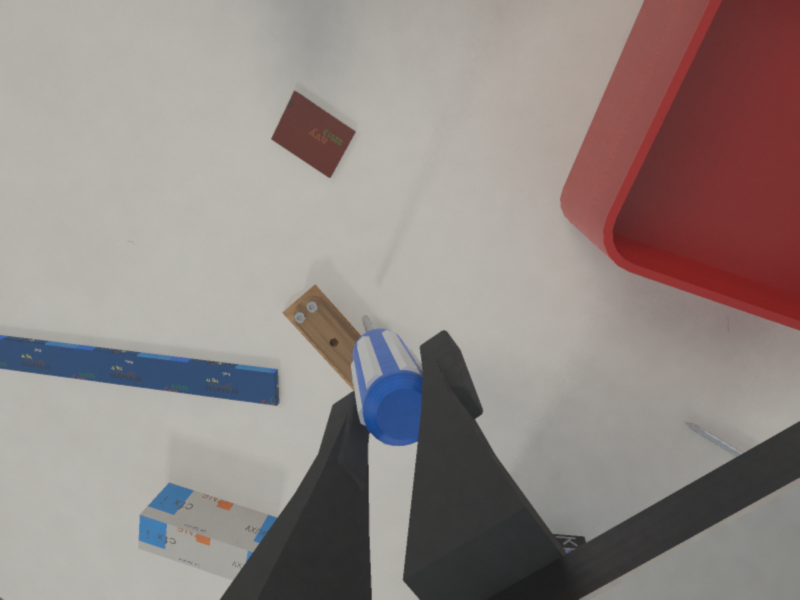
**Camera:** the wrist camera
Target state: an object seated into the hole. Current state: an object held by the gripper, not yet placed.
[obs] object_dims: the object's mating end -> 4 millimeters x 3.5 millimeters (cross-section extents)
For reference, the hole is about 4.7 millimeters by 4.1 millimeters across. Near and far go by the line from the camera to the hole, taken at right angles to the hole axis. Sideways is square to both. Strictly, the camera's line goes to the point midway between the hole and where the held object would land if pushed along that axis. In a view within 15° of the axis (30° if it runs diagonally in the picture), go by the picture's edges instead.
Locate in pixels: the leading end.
(365, 318)
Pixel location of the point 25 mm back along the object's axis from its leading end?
(369, 329)
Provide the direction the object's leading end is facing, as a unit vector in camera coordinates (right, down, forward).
[-0.14, -0.15, 0.98]
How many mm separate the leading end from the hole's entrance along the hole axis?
1.9 mm
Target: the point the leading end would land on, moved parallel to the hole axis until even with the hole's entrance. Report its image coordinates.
(365, 317)
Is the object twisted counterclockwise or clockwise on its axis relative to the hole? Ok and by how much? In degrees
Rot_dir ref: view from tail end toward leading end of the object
Hard to tell from this view: probably between 12° clockwise and 18° counterclockwise. I'd look again from closer, or from another side.
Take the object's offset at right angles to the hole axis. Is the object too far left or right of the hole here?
right
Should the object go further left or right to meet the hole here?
left
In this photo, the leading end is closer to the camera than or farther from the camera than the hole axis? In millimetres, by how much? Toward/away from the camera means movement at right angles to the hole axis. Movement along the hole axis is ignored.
17.9 mm closer
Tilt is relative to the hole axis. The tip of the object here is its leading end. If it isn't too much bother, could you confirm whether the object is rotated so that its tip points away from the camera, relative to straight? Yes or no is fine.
Yes
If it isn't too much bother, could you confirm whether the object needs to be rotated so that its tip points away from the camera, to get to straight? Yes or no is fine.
No
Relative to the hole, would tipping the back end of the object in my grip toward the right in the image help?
No
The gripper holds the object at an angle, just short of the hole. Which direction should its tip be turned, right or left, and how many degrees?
Right, 7 degrees
